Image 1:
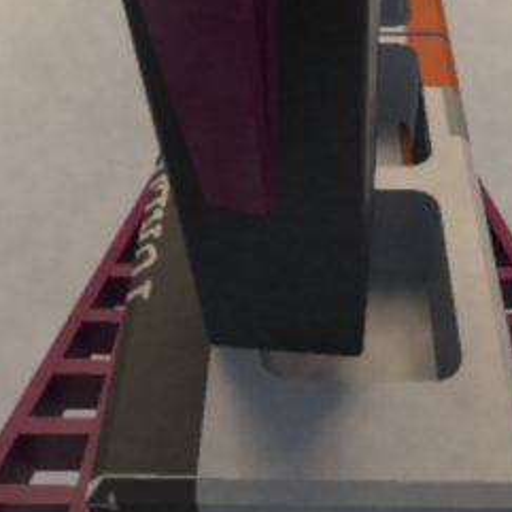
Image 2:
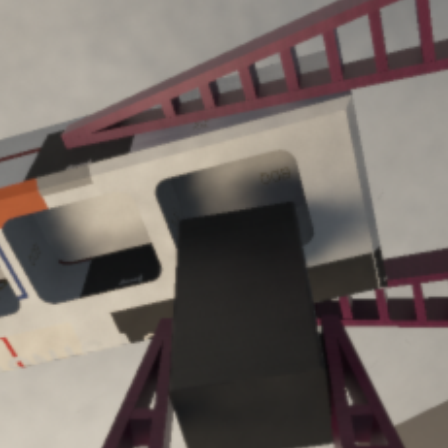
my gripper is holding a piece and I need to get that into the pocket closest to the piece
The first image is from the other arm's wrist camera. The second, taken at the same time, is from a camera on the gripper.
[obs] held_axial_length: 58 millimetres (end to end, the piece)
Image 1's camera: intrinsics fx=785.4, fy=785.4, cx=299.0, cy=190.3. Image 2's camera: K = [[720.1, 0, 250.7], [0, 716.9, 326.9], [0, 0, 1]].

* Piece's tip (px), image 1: (296, 266)
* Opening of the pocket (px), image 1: (357, 274)
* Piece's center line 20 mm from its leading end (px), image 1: (288, 169)
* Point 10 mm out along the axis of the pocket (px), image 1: (360, 228)
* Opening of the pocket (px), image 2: (236, 213)
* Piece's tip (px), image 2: (242, 245)
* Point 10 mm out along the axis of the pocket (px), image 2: (235, 234)
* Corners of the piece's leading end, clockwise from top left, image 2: (177, 219), (294, 200), (304, 270), (195, 287)
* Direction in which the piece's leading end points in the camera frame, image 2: [-0.05, -0.64, 0.77]
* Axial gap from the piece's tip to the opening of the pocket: 0.0009 m
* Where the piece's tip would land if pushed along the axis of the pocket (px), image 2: (242, 243)
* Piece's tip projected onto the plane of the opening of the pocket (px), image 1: (296, 270)
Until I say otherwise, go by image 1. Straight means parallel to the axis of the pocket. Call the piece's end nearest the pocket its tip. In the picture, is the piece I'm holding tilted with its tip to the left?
No
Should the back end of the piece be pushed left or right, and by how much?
Right, 2°
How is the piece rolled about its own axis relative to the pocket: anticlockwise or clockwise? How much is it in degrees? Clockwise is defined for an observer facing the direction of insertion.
6° clockwise
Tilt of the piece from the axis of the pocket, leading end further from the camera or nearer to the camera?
Further
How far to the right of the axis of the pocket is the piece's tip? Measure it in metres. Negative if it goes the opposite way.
-0.0087
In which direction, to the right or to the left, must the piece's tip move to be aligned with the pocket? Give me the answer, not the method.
Right
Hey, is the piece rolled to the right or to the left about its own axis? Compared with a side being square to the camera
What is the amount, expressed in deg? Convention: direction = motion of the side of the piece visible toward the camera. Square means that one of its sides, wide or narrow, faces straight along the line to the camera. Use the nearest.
11° left
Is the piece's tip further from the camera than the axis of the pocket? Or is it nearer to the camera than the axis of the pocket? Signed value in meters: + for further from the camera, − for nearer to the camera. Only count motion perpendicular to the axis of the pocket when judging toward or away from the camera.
0.0005
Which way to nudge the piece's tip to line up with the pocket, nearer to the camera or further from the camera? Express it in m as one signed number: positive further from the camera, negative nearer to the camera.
-0.0005
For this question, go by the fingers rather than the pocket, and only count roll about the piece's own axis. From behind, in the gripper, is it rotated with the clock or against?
against
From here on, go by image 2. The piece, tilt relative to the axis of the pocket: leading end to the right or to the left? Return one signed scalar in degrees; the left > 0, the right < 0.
2
